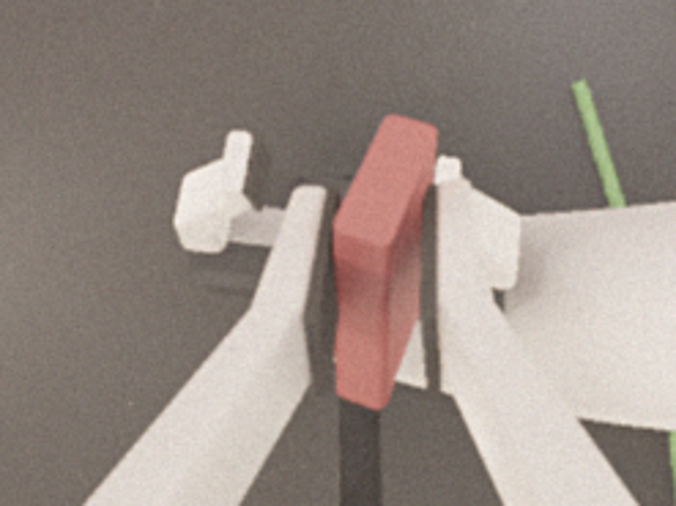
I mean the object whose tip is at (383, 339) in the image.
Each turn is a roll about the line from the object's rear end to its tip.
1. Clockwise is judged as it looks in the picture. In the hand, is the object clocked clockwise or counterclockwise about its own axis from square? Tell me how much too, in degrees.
18 deg clockwise
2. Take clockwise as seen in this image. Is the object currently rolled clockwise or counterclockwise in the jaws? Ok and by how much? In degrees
18 deg clockwise
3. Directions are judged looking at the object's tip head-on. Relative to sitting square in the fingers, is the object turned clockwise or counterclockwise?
Counterclockwise
